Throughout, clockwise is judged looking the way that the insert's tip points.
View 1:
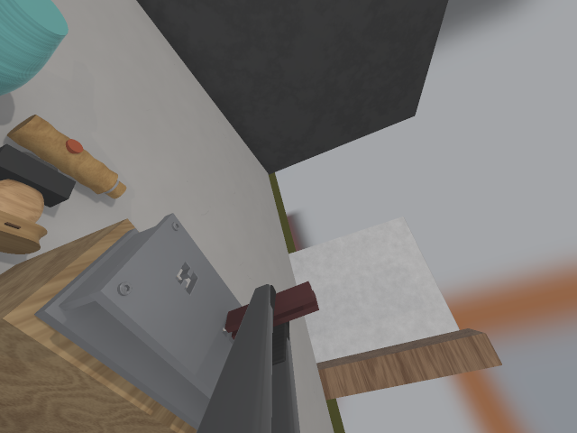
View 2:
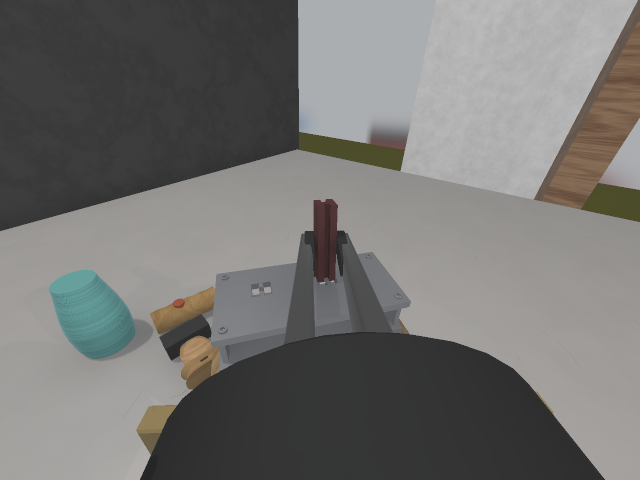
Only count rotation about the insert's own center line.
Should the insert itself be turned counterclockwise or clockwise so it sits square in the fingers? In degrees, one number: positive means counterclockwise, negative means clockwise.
-11
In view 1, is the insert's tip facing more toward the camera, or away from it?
Away
